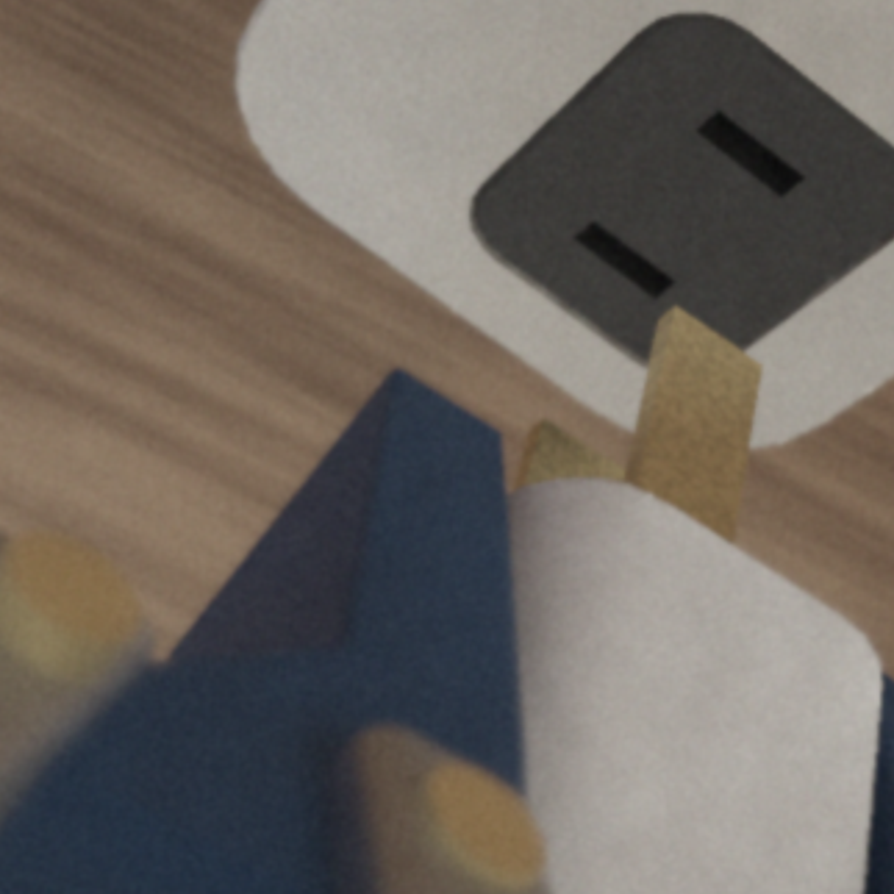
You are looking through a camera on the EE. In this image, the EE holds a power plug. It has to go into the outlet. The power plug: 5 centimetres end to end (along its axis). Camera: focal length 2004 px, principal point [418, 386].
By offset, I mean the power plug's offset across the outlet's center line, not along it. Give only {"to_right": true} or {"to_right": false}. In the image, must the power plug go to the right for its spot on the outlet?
{"to_right": false}
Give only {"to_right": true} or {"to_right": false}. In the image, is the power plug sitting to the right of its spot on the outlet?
{"to_right": true}
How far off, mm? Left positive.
-0.8 mm
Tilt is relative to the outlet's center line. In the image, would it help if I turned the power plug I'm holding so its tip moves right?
Yes
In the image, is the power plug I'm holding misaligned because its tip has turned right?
No
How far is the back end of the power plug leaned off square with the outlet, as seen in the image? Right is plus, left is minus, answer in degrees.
3°
